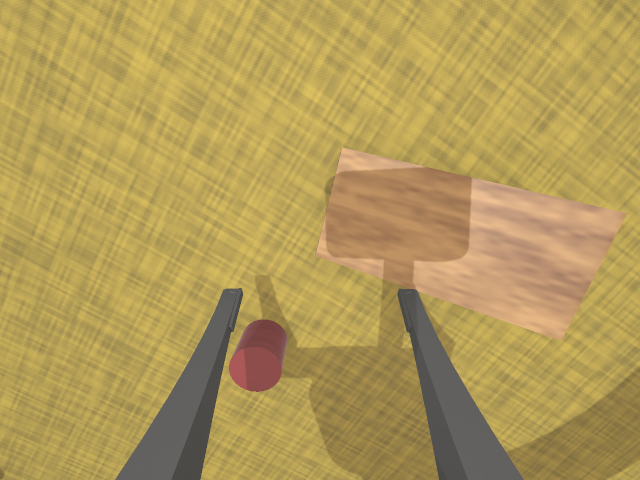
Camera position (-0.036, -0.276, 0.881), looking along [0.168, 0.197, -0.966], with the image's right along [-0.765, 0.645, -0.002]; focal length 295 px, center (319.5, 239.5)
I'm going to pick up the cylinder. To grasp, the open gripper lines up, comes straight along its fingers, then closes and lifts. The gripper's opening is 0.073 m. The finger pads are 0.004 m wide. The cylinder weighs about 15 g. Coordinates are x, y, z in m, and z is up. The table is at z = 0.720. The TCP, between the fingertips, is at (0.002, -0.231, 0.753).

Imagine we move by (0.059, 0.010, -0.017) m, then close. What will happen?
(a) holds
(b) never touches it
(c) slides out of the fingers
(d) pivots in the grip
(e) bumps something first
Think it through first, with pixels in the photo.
Open fingertips: (187, 352) and (316, 352)
Their height above the table: 0.017 m
Way in: clear.
The fingers overlap it by 0.013 m from their tips.
Width at the pads: 0.027 m
Once gripped, the pads press on it head-on.
Weight: about 15 g
Center of mass: (260, 353)
The pads can hold that.
Answer: a
